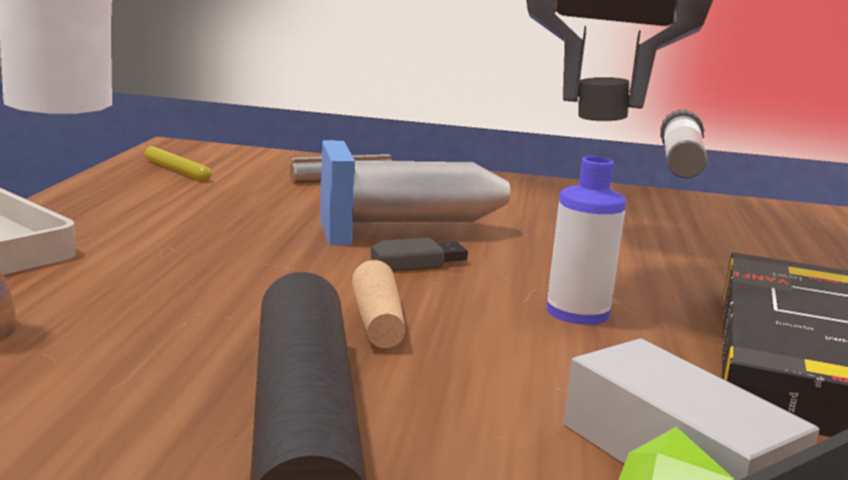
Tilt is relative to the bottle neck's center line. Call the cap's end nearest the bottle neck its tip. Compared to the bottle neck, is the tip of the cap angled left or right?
Right.

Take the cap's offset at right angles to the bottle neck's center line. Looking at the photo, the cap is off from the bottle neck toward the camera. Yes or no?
No

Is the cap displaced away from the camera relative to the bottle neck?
Yes

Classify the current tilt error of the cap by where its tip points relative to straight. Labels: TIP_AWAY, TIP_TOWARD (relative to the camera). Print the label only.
TIP_AWAY
